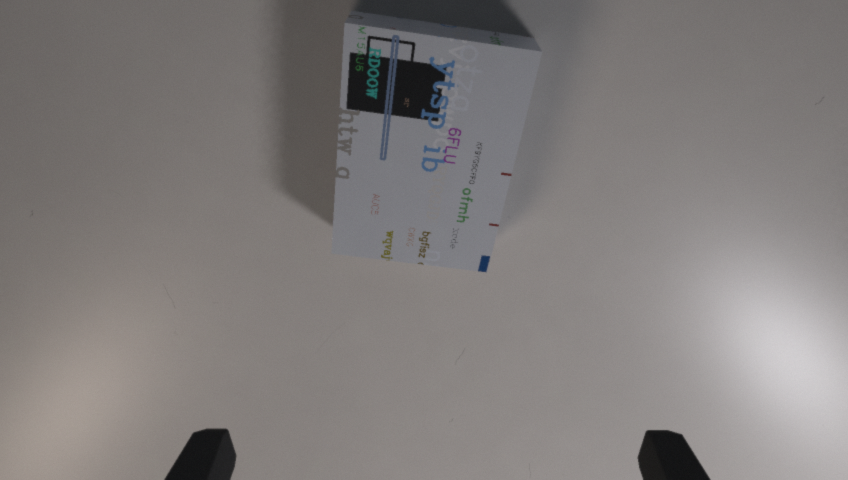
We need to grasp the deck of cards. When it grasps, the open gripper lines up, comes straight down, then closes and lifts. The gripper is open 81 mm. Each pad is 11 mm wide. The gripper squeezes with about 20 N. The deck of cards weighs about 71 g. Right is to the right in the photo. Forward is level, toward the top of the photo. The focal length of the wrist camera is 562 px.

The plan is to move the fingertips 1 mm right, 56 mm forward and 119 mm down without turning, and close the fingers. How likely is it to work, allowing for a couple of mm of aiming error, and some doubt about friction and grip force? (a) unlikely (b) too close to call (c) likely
b

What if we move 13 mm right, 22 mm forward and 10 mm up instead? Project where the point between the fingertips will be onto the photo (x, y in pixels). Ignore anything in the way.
(514, 411)

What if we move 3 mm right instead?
(450, 444)

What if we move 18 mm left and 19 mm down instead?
(354, 371)

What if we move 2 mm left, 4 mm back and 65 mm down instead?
(429, 267)

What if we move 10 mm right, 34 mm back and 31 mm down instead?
(471, 428)

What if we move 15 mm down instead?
(435, 386)
